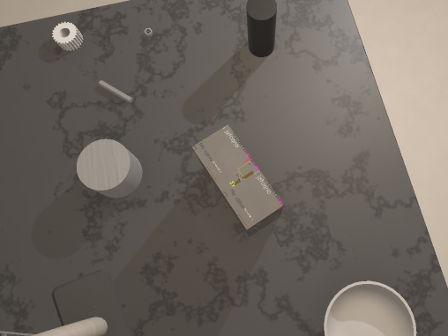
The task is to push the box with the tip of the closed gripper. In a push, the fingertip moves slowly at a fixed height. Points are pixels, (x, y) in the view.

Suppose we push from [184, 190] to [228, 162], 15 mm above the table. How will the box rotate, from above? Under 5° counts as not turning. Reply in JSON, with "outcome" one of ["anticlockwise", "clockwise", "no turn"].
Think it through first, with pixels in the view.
In the view, it goes mostly right.
The center of mass is at [239, 184]. Projected to the push's height, it's at [240, 189].
The push's line passes above the center of mass.
Pushing right, above the center of mass, turns it clockwise.
Answer: {"outcome": "clockwise"}
